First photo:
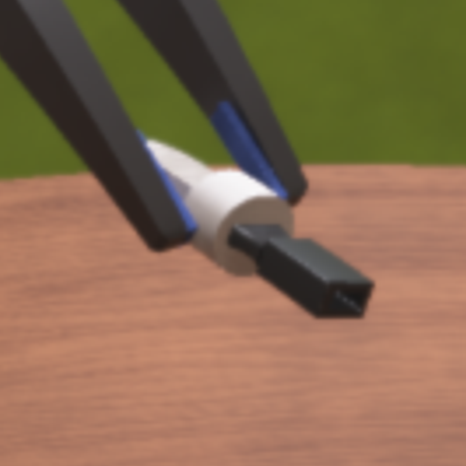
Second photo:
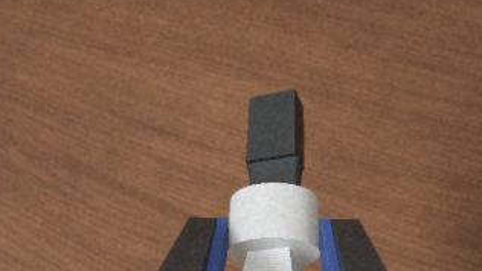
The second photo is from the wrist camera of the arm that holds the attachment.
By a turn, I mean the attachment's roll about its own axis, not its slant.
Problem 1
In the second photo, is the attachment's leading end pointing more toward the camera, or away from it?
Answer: Away
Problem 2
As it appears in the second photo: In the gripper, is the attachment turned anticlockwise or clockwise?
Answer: Anticlockwise
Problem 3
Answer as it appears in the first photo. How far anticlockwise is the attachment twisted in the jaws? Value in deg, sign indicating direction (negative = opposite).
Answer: -19
